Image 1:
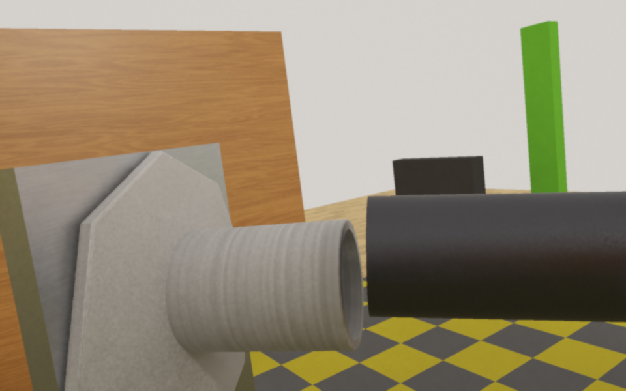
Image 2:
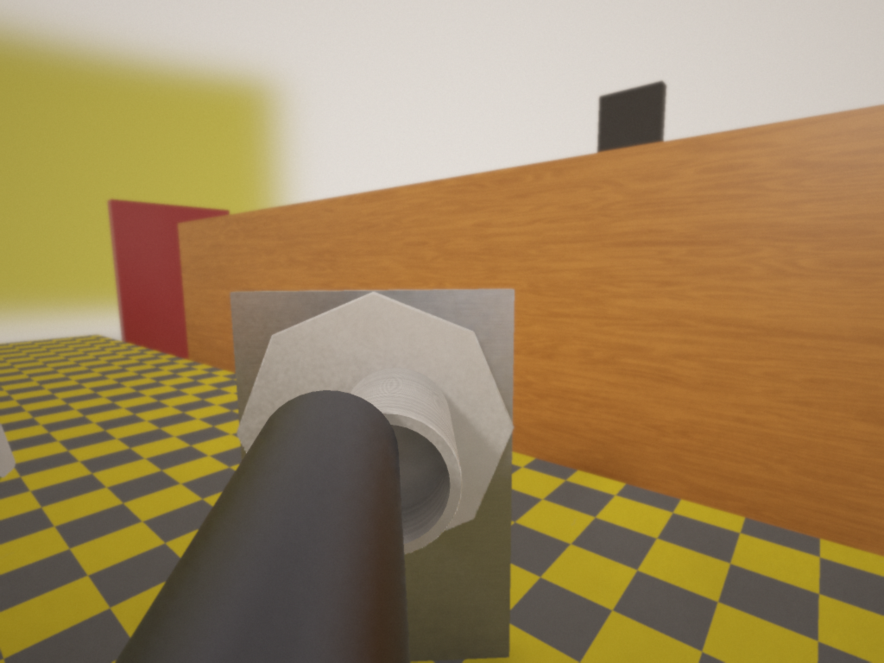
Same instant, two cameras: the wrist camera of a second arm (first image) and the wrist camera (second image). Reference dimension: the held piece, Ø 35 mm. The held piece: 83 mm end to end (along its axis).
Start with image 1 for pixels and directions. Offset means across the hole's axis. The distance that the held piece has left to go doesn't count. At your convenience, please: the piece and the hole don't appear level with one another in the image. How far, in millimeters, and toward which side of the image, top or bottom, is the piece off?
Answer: Toward the top, 8 mm
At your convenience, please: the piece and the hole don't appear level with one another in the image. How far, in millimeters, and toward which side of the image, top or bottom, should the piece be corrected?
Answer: Toward the bottom, 8 mm
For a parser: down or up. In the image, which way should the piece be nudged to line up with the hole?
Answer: down
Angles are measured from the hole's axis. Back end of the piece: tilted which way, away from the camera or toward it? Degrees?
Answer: Away from the camera, 5.4°
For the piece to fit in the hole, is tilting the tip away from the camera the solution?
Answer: Yes
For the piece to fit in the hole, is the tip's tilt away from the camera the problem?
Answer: No
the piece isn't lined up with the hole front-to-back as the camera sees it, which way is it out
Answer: forward, toward the camera
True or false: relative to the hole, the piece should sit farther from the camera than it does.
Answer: True
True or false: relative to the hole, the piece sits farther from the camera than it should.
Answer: False
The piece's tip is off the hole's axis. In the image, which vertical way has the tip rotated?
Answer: Up
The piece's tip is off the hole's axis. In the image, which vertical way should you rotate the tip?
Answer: Down
